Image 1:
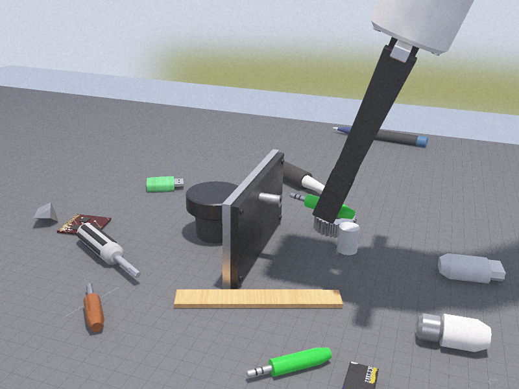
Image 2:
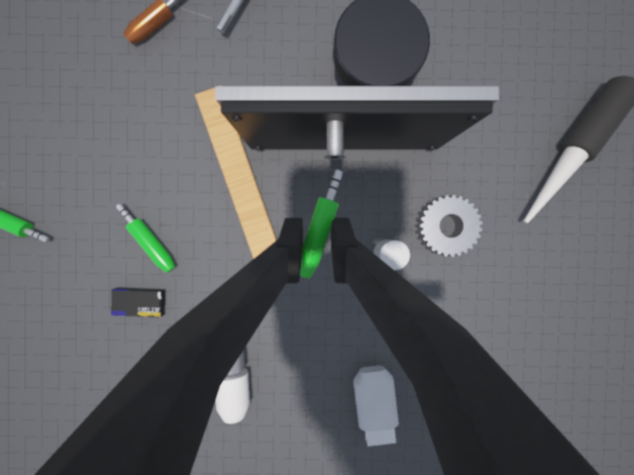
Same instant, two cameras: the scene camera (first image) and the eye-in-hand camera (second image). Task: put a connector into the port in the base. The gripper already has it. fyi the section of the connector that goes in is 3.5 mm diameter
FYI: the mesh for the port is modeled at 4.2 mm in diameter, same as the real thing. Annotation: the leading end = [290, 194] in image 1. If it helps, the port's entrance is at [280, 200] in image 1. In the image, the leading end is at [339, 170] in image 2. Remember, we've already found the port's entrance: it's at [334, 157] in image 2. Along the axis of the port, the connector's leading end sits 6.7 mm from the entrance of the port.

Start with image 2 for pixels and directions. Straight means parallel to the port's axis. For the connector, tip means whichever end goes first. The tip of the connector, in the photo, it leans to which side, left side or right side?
right
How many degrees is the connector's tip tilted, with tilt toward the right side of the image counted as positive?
19°
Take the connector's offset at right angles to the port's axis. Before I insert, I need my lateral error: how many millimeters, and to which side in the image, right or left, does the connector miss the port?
2 mm, right
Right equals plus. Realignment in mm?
-2 mm
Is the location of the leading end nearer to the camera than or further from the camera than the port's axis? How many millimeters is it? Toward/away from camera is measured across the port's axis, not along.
5 mm nearer
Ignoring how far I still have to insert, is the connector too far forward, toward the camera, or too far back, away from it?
It's too far forward.
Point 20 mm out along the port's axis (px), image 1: [308, 204]
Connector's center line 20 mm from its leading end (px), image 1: [315, 202]
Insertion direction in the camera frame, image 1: [-0.95, -0.14, 0.27]
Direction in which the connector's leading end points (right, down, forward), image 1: [-0.81, -0.27, 0.53]
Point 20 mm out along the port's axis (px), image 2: [334, 201]
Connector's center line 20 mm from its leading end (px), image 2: [324, 213]
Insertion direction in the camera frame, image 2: [0.00, -1.00, -0.02]
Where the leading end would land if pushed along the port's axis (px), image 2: [339, 154]
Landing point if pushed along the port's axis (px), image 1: [281, 193]
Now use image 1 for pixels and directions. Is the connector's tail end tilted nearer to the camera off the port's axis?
Yes
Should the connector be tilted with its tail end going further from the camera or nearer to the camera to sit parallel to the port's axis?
Further
